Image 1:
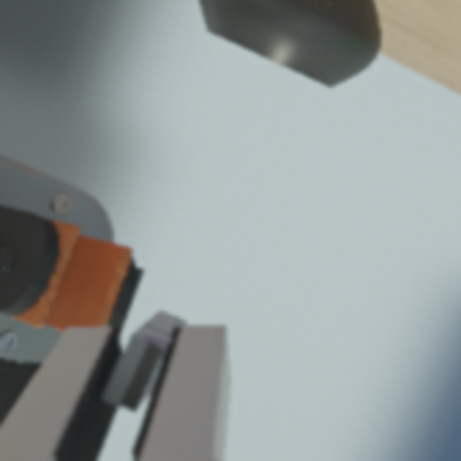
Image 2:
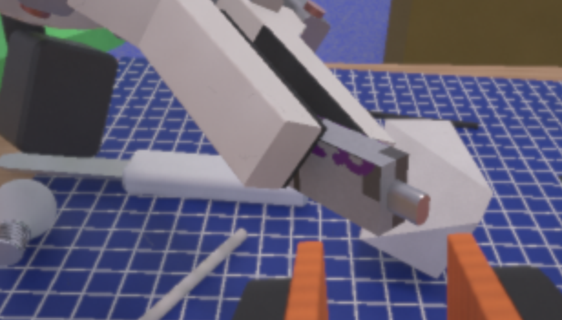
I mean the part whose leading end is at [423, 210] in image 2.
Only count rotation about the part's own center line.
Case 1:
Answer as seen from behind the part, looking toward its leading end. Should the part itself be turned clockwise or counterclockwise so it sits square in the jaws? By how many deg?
counterclockwise, 25°
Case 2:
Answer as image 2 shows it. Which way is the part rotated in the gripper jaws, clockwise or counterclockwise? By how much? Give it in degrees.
counterclockwise, 25°
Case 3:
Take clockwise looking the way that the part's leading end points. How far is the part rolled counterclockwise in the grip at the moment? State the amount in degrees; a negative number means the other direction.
-25
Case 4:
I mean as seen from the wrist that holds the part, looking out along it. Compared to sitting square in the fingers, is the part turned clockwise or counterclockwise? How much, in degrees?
clockwise, 25°
